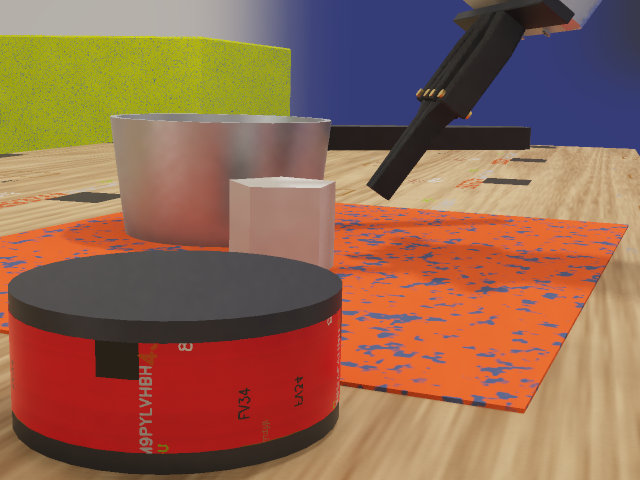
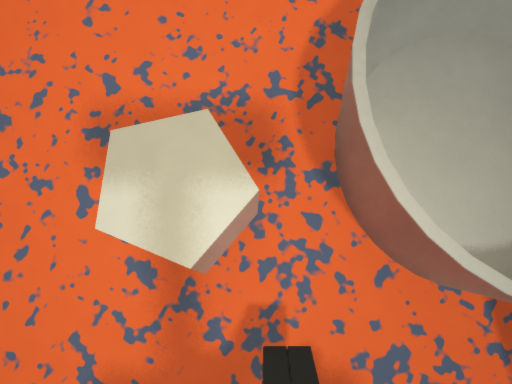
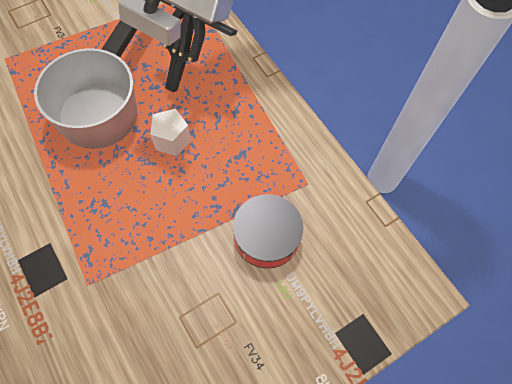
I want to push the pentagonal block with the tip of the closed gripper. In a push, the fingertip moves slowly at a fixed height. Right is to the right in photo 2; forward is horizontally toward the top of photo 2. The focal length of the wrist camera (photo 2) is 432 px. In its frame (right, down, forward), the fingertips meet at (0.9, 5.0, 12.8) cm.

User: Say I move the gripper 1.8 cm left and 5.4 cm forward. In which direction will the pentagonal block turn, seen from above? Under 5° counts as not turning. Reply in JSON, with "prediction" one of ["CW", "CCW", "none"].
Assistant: {"prediction": "CCW"}

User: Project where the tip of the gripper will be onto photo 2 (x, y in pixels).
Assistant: (227, 185)

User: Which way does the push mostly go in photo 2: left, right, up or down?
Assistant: up

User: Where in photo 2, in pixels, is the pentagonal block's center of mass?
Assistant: (183, 197)

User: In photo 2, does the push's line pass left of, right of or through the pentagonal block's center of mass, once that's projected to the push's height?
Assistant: Right of it
